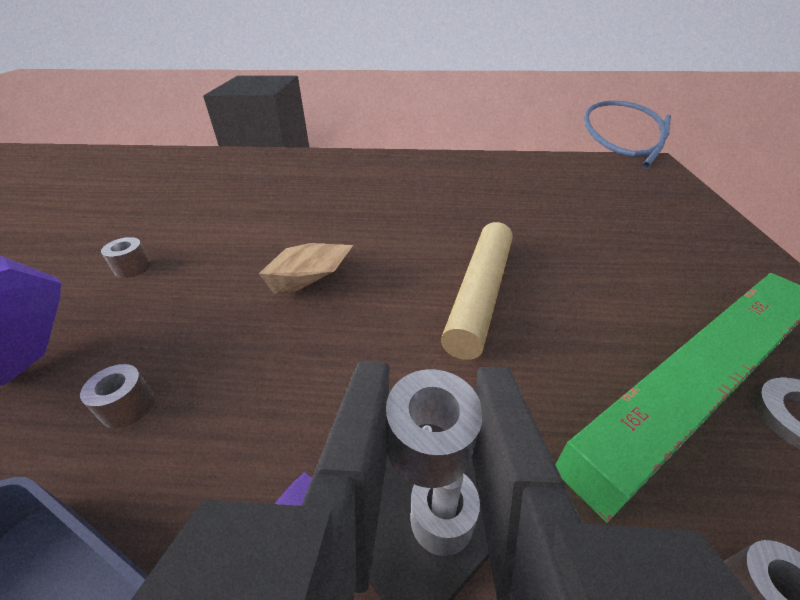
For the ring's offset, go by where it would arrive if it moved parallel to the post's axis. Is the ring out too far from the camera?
No
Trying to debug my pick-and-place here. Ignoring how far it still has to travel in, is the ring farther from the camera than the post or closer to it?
Closer
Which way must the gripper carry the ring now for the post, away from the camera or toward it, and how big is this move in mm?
Away from the camera, 2.2 mm.
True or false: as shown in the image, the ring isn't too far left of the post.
False
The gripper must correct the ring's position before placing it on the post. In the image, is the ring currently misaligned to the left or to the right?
To the left
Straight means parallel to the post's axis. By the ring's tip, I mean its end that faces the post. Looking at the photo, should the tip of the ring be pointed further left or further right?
It should be pointed further right.
